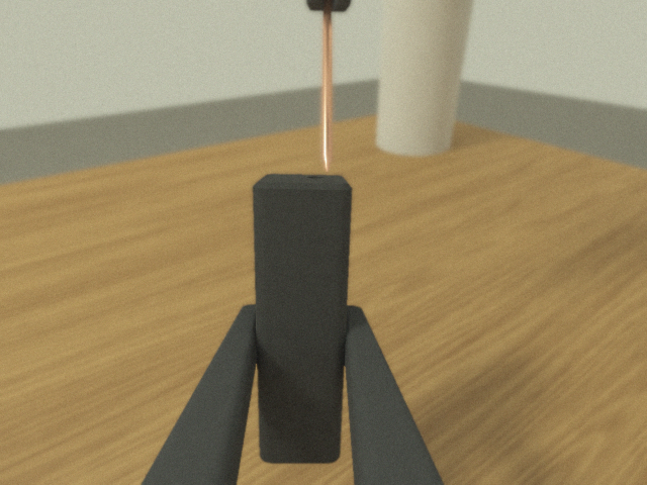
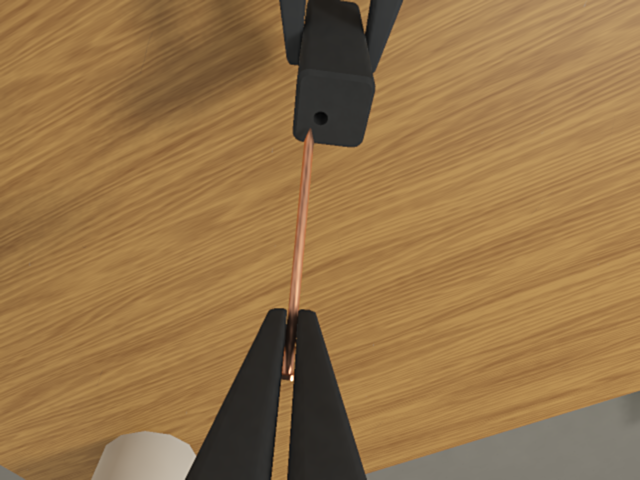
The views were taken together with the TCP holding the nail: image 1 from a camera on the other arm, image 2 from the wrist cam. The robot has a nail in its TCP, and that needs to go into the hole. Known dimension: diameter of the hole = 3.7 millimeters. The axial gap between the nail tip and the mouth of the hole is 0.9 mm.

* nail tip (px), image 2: (310, 128)

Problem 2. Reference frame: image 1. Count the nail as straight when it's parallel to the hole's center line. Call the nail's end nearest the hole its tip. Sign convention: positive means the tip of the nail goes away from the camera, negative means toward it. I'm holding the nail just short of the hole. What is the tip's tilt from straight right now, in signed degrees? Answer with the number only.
-35

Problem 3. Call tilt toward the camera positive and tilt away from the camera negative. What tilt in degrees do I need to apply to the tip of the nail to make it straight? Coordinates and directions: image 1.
-35°
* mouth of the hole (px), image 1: (316, 177)
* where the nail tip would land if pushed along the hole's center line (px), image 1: (326, 176)
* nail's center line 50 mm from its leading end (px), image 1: (327, 2)
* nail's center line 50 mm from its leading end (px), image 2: (291, 330)
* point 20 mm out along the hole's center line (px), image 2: (319, 165)
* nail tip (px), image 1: (327, 172)

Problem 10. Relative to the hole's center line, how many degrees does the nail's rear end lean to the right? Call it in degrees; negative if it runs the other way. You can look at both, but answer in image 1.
-1

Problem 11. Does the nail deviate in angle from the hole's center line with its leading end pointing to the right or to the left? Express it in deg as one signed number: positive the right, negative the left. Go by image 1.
+1
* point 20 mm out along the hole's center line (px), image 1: (318, 73)
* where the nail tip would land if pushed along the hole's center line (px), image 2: (310, 126)

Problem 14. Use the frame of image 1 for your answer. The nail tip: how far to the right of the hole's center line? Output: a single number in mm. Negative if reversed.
+2
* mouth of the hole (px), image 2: (320, 118)

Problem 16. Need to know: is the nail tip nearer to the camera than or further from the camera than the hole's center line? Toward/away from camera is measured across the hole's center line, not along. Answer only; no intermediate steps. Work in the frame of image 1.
further

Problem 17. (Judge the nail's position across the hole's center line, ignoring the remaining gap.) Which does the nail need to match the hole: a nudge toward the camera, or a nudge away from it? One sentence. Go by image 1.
It needs a nudge toward the camera.

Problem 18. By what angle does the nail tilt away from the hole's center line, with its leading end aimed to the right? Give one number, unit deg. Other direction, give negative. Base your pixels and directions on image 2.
+3

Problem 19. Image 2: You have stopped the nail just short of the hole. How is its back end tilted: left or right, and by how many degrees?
Left, 3°

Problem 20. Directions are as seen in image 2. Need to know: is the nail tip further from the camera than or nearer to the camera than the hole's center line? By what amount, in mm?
further, 2 mm
